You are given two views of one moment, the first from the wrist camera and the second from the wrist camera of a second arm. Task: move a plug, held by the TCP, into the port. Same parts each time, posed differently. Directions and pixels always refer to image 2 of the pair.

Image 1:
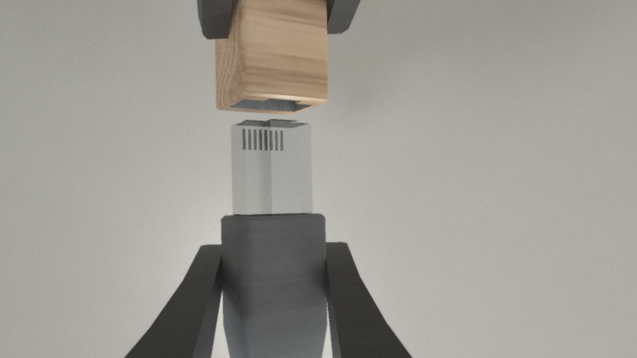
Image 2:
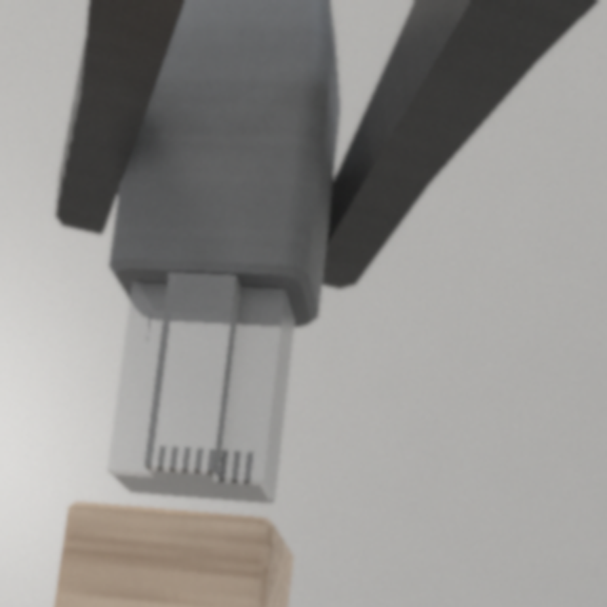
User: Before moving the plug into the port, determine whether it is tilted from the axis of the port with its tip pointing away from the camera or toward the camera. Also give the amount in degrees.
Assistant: 0°

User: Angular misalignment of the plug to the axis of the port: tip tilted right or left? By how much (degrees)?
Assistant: 0°

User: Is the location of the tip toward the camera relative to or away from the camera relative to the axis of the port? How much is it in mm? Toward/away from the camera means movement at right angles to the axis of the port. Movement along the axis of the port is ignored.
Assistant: away, 0.1 mm

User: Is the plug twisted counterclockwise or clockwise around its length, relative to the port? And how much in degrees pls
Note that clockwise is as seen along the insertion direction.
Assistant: 0°

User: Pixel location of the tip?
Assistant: (192, 489)

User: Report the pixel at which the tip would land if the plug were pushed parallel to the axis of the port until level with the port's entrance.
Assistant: (187, 528)

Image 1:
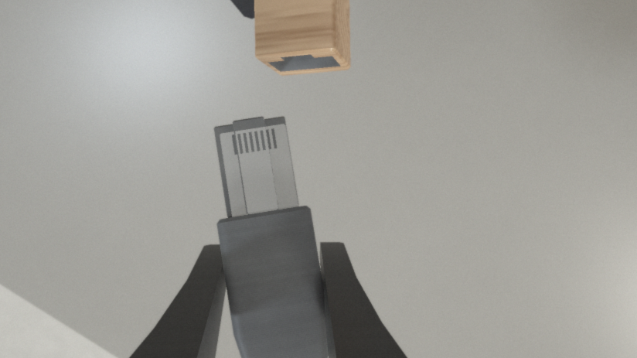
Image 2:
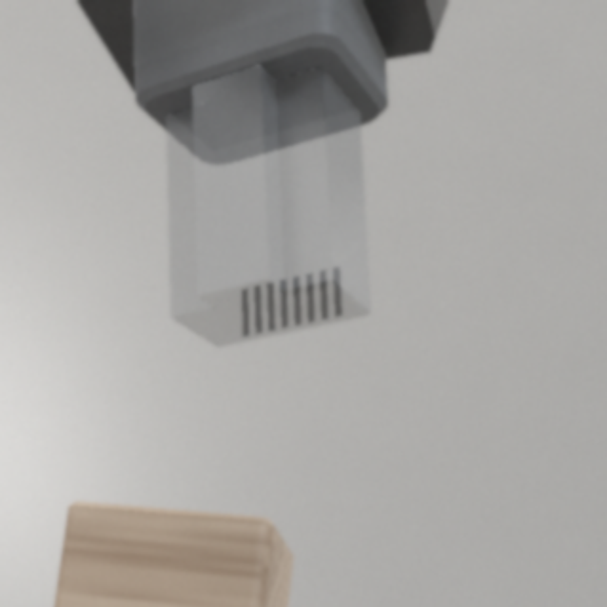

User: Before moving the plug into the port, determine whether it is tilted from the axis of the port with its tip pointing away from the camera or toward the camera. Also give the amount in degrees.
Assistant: toward, 2°

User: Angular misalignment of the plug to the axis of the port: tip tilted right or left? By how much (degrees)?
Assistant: right, 9°

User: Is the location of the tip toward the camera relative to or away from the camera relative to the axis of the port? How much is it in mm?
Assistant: toward, 12.2 mm

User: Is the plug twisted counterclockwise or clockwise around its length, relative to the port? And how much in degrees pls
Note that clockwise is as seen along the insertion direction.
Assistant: clockwise, 18°

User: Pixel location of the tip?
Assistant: (271, 318)

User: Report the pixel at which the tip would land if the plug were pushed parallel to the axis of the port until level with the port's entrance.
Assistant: (249, 502)

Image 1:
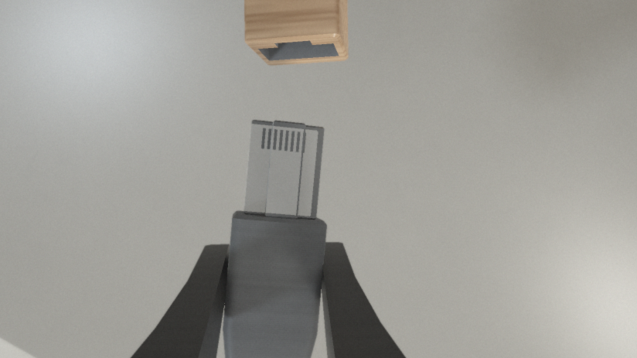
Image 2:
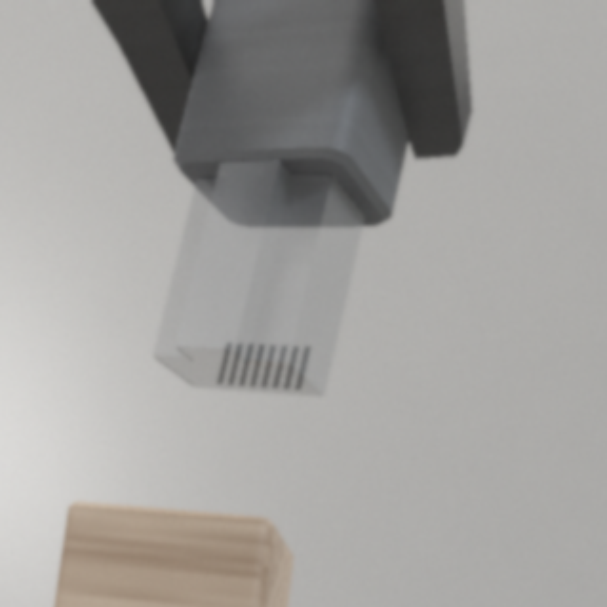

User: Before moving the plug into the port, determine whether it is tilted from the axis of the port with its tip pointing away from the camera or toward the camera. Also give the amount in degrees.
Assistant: away, 1°

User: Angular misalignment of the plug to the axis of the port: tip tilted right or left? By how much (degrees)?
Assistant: left, 6°

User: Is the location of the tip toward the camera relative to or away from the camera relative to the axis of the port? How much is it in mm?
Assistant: toward, 0.4 mm

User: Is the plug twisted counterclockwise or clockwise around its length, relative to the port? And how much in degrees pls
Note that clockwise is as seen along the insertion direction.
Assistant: clockwise, 18°

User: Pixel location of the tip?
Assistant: (237, 378)

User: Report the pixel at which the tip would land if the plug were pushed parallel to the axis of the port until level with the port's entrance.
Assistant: (219, 530)

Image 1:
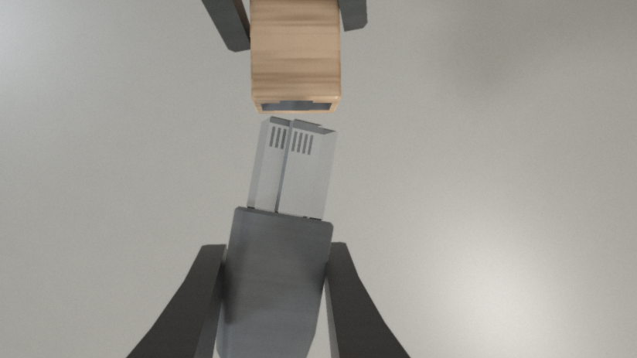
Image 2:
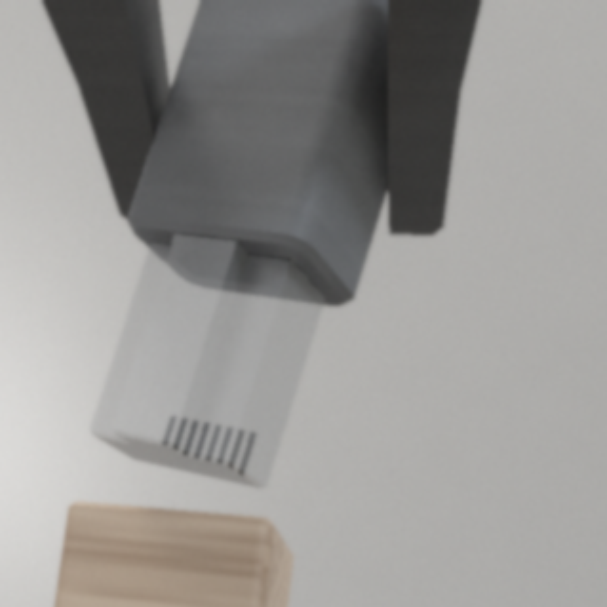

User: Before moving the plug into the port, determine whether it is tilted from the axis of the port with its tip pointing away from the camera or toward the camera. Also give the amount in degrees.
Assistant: away, 4°

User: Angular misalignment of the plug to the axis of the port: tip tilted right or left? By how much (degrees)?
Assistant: left, 10°

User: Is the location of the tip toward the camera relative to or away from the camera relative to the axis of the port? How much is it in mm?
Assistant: toward, 4.0 mm

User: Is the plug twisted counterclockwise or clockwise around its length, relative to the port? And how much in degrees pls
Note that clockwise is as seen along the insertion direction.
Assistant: clockwise, 16°

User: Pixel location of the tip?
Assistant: (177, 462)

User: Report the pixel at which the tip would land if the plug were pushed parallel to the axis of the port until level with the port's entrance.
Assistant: (170, 515)

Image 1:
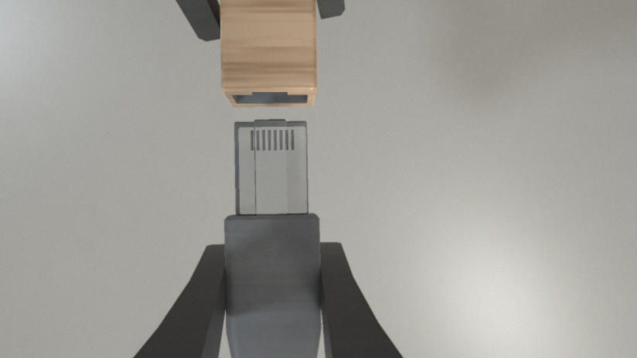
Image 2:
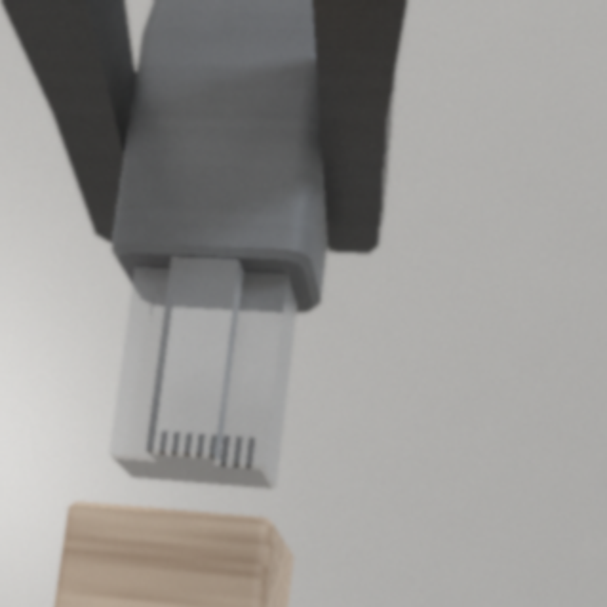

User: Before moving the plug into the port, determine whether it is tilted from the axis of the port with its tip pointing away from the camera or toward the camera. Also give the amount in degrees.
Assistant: 0°

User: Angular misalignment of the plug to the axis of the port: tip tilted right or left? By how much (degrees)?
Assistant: 0°

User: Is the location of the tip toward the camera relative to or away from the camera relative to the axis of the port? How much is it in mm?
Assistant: 0.0 mm

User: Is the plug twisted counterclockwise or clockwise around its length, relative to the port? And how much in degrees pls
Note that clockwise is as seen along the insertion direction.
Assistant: 0°

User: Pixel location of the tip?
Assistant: (194, 473)

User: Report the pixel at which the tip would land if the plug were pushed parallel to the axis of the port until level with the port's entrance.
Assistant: (187, 527)
